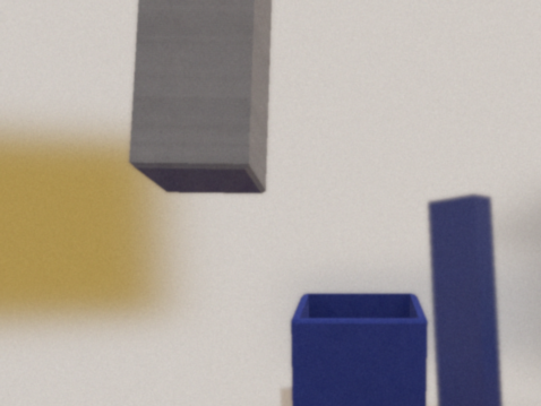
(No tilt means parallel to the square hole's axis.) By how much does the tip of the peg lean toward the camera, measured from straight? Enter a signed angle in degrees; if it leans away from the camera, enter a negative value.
16°
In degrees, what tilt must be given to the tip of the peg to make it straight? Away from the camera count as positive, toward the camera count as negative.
+16°
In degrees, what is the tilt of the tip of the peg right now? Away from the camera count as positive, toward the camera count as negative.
-16°
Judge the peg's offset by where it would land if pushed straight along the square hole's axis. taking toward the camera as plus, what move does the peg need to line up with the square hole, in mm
+3.1 mm
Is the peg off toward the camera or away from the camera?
away from the camera
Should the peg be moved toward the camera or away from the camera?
toward the camera
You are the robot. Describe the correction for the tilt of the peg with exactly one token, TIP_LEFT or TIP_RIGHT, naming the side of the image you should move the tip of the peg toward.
TIP_RIGHT
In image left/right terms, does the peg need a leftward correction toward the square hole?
No
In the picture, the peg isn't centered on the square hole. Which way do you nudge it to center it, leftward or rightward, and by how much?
Rightward, 22.4 mm
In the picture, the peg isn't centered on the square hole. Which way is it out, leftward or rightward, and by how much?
Leftward, 22.4 mm
